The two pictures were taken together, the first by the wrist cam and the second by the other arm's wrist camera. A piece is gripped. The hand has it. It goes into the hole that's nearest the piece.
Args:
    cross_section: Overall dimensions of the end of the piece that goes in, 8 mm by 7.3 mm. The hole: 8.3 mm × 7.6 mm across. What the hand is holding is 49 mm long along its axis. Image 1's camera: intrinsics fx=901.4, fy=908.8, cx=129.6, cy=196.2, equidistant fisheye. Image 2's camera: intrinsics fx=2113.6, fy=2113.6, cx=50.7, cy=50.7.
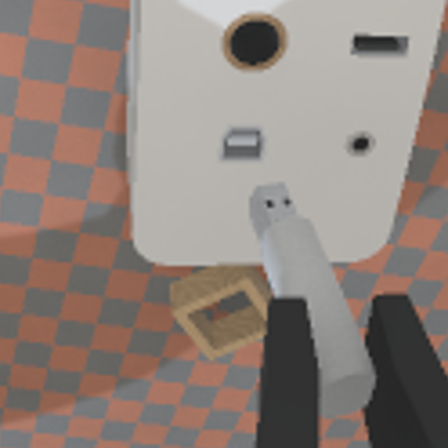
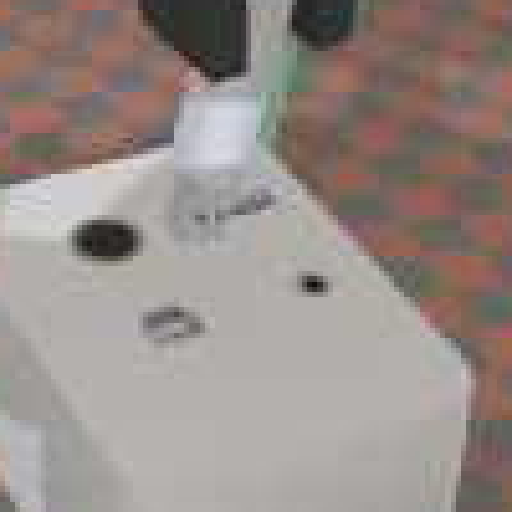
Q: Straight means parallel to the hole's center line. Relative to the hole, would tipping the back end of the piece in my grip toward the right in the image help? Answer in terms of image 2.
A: No
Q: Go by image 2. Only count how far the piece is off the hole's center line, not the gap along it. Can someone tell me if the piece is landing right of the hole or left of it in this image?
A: It's landing right of it.
